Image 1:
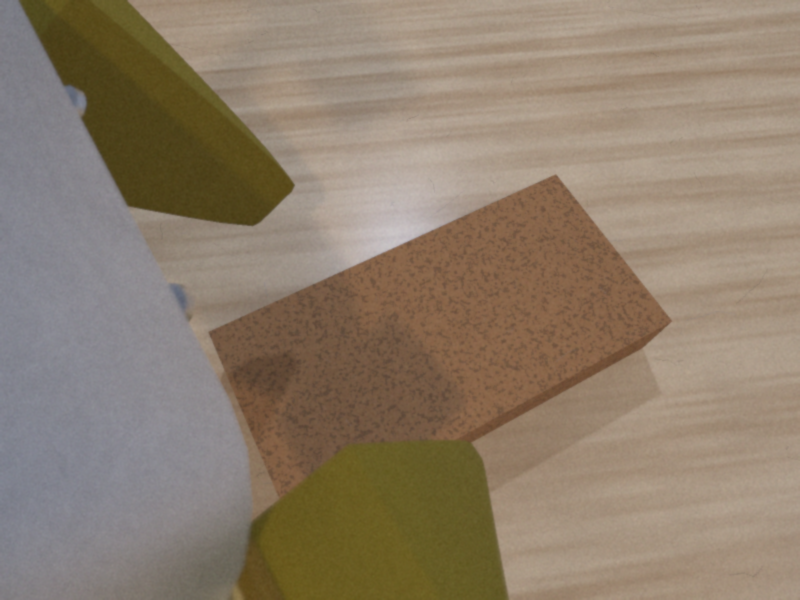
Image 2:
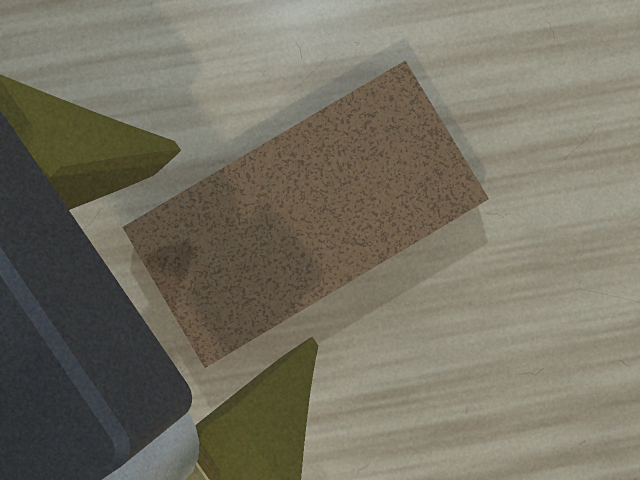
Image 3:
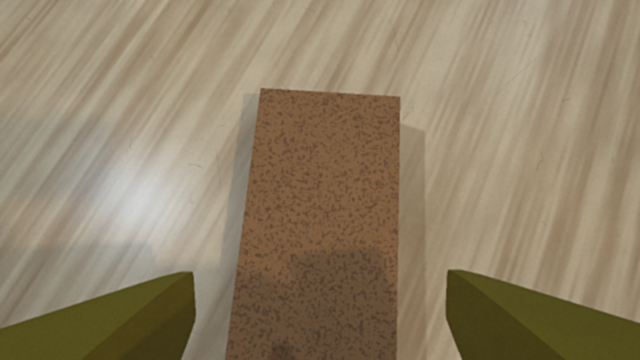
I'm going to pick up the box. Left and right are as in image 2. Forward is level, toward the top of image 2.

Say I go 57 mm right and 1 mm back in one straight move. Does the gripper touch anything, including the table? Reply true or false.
false
